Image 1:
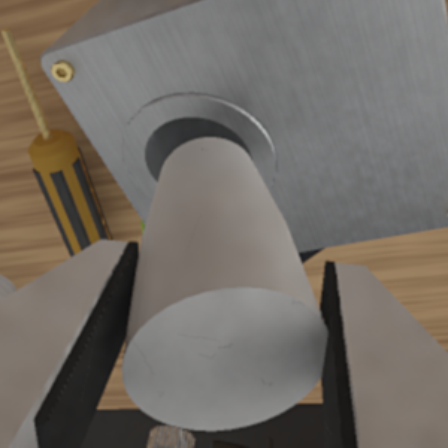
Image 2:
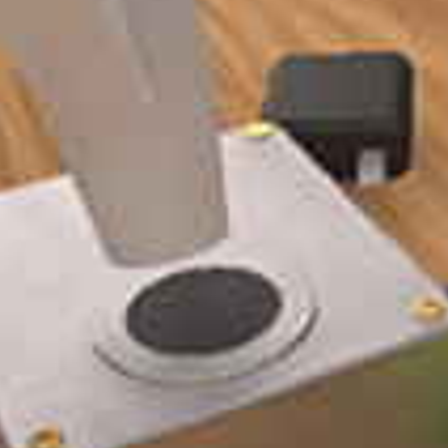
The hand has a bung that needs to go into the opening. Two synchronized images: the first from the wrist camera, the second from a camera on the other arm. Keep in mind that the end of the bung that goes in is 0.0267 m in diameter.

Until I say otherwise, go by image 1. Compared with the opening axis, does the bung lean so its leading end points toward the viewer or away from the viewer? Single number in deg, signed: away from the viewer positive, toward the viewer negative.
+10

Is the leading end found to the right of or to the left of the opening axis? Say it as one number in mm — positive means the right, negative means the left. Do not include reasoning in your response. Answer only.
+3.3

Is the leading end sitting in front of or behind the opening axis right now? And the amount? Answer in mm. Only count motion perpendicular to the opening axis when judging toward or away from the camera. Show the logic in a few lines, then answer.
Image 1: leading end at (208, 178), opening at (198, 162)
Image 2: leading end at (169, 244), opening at (204, 308)
Let g be the gap along the axis, d the offset away from image 1's camera, and s the offset to the right in image 1
s ≈ 3.3 mm
In image 1 it looks 2.8 mm out along the axis: 0.66 g + 0.75 d - 0.02 s = 2.8
In image 2 it looks 11.7 mm out along the axis: 0.83 g - 0.19 d + 0.53 s = 11.7
Solving: g = 10.7 mm, d = -5.6 mm
Answer: In front, 5.6 mm

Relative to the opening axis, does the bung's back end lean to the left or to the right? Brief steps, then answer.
Leading end at (208, 178)
30 mm back along its center line: (219, 283)
If it were straight, that would be at (177, 298)
The difference has a component of 36.3 px to the right
At about 6.05 px/mm, that's 36.3 / 6.05 = 6.0 mm
Its back end leans asin(6.0 / 30) = 12° that way, so its leading end points to the left
Answer: Right
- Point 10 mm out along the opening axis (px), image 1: (189, 190)
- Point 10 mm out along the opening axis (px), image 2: (196, 259)
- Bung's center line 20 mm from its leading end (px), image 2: (138, 130)
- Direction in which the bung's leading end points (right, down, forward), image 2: [0.17, 0.92, 0.35]
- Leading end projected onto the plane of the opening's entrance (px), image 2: (177, 296)
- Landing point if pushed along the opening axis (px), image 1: (215, 149)
